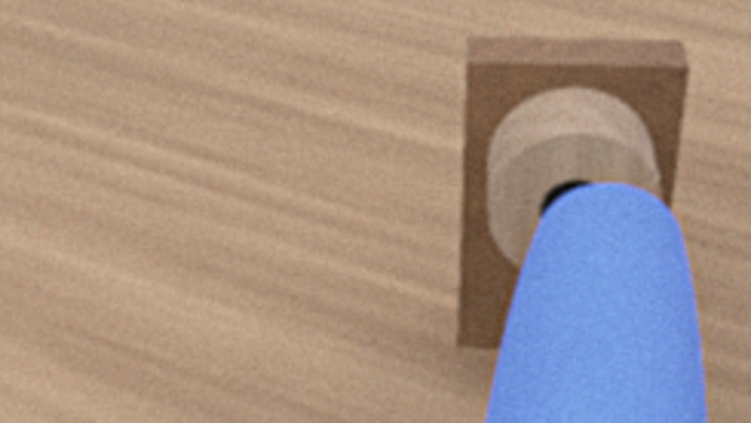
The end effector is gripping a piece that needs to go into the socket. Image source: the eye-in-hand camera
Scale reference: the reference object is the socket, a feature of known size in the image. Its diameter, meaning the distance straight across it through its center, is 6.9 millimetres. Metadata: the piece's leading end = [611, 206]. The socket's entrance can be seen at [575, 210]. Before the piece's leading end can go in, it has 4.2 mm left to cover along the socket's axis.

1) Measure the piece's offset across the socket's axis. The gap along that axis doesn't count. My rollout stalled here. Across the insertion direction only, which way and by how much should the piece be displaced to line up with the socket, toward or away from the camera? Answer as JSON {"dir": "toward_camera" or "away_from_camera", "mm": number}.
{"dir": "away_from_camera", "mm": 2.4}
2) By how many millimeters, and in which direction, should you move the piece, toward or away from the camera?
2.4 mm away from the camera
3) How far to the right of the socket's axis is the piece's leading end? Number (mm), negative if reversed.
+3.8
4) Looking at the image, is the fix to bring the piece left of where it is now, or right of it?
The fix is to bring it left.
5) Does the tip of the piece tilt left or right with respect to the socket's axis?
Right
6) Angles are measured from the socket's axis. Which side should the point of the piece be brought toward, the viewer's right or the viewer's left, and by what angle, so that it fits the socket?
The viewer's left, 6.2°
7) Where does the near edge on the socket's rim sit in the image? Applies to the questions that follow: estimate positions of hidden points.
[571, 182]
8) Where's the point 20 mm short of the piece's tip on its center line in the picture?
[603, 316]
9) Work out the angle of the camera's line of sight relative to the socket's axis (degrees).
30.7
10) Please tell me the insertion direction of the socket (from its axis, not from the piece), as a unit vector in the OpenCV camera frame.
[0.05, -0.57, 0.82]
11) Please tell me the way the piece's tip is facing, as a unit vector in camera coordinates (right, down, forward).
[0.16, -0.57, 0.81]
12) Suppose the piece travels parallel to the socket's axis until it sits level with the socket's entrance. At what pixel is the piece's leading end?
[608, 186]
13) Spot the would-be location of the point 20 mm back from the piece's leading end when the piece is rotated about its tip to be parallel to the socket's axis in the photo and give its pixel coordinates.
[627, 317]
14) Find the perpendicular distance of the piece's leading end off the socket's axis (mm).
4.5
